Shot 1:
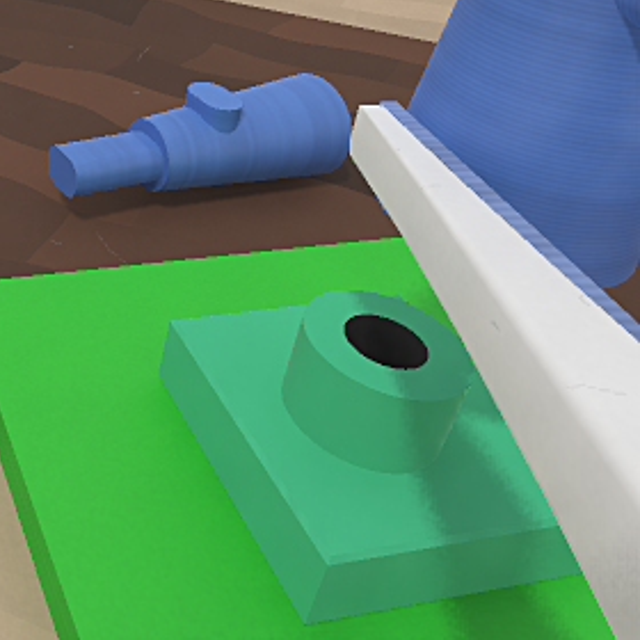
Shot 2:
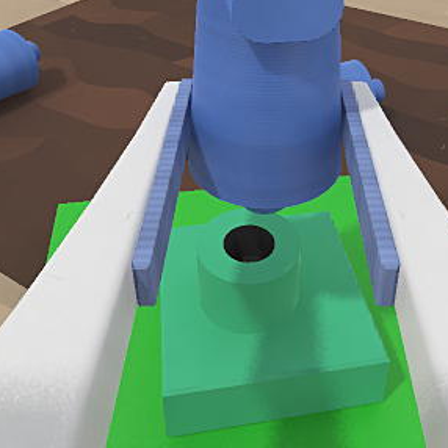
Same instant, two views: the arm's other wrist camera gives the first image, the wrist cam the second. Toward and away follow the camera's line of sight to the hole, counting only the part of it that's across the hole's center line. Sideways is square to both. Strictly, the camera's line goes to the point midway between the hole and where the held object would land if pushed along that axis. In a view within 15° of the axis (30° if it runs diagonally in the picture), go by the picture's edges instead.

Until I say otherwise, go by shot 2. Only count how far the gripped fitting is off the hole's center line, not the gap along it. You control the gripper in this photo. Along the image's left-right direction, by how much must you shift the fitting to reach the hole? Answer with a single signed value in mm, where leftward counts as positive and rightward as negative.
+2.5 mm
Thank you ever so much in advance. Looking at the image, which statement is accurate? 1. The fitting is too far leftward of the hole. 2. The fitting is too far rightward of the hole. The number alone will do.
2
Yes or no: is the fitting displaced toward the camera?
Yes
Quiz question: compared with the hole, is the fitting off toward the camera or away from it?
Toward it
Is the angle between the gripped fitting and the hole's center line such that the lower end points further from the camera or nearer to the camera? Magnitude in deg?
0°
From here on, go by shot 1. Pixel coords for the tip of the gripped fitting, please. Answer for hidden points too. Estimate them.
(472, 274)
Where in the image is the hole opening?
(385, 340)
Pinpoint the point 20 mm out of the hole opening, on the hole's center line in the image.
(434, 209)
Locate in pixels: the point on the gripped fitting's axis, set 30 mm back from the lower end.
(576, 25)
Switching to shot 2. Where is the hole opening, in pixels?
(249, 243)
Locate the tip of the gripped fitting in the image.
(264, 197)
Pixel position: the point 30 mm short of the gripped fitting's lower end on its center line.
(267, 26)
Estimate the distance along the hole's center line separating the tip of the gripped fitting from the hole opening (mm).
15.4 mm
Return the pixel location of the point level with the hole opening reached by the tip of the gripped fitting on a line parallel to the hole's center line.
(262, 267)
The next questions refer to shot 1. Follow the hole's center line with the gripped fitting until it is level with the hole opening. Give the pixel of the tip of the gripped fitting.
(430, 376)
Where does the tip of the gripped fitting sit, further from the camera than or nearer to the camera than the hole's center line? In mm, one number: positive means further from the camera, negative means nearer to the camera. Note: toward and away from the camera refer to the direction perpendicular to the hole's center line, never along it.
-2.8
